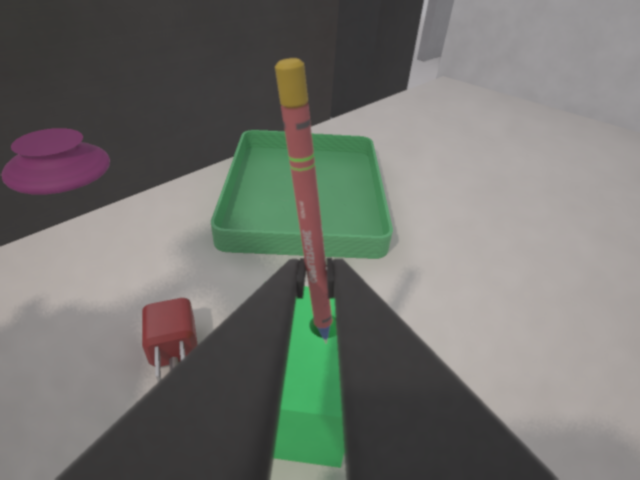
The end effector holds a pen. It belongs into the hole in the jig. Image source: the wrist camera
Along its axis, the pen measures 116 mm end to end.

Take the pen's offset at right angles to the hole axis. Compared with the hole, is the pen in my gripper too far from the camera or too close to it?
It's too close to the camera.
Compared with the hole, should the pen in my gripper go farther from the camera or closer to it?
It should go farther from the camera.
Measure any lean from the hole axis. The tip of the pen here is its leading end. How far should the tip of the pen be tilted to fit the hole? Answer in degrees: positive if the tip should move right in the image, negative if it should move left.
-9°
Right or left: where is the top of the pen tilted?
left
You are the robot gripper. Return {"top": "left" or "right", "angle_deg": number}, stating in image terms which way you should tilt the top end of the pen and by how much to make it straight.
{"top": "right", "angle_deg": 9}
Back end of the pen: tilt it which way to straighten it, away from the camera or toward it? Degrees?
Toward the camera, 2°
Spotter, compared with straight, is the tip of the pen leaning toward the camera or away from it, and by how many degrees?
Toward the camera, 2°
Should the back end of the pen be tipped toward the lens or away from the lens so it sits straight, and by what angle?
Toward the lens, 2°
